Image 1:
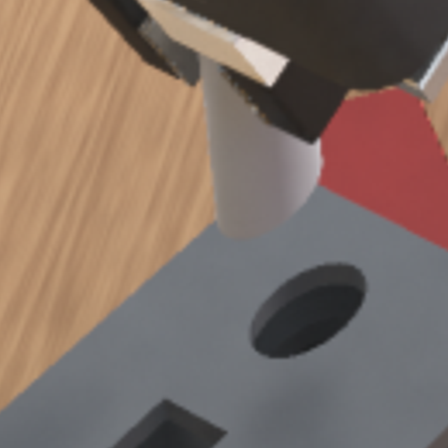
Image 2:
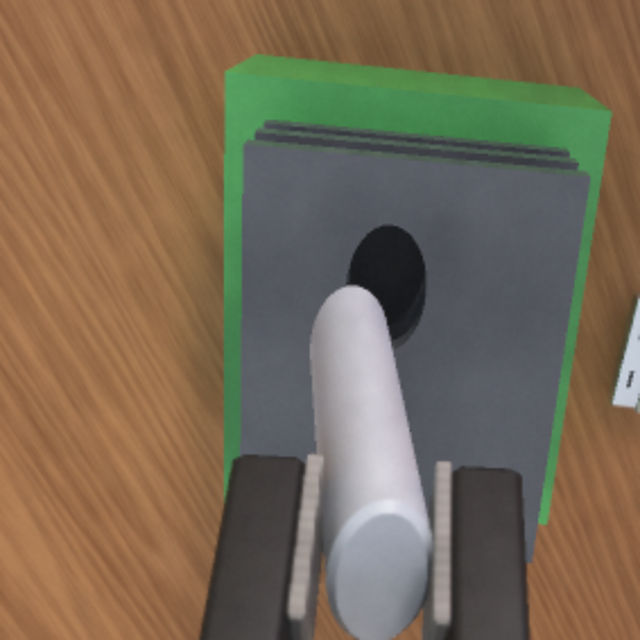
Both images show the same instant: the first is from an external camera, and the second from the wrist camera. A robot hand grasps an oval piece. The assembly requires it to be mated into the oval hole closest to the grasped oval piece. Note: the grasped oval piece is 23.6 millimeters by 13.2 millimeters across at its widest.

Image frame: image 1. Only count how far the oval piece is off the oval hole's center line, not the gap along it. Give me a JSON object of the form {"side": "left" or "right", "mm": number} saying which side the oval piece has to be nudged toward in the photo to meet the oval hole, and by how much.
{"side": "right", "mm": 5}

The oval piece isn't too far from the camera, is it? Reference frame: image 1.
Yes, it is.

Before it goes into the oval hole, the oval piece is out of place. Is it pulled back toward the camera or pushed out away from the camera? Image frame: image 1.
Pushed out

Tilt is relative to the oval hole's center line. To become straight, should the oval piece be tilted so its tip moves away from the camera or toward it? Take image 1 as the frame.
It should be tilted so its tip moves toward the camera.

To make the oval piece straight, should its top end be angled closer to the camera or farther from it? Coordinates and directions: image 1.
It should be angled farther from the camera.

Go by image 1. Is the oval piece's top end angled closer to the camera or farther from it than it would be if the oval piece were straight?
It's angled closer to the camera.
